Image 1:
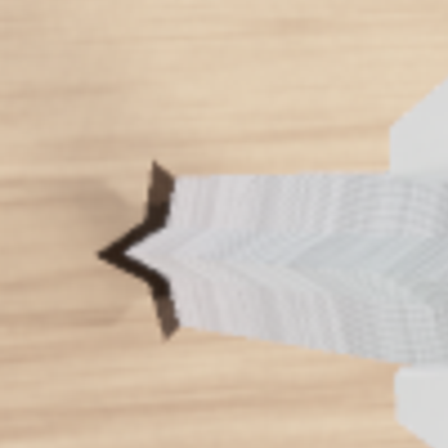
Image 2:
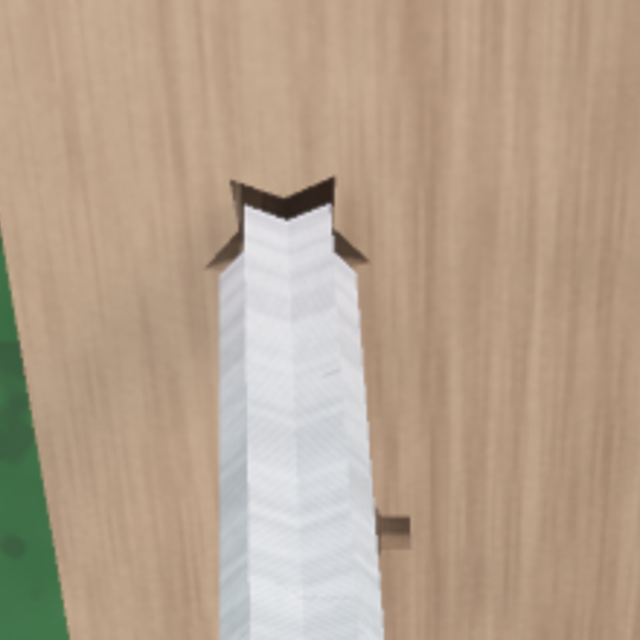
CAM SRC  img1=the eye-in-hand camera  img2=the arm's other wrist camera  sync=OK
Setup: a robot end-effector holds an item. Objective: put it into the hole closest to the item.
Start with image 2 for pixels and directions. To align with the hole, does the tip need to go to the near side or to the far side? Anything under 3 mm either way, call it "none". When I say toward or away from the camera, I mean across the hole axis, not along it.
none

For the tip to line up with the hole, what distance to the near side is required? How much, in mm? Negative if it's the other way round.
-0.3

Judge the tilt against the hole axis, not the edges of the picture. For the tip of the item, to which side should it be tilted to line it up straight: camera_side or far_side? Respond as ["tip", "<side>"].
["tip", "far_side"]
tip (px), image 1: (201, 250)
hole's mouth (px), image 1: (187, 249)
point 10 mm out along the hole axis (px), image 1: (228, 246)
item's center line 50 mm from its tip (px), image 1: (435, 267)
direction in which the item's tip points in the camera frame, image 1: [-0.29, -0.05, 0.96]
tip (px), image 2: (287, 255)
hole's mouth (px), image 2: (286, 241)
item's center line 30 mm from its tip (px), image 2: (298, 539)
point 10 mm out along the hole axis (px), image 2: (284, 321)
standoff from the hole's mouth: 2.3 mm
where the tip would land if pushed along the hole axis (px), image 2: (287, 237)
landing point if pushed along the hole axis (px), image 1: (192, 251)

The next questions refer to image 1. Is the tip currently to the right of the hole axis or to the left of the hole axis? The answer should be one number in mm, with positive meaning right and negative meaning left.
0.3
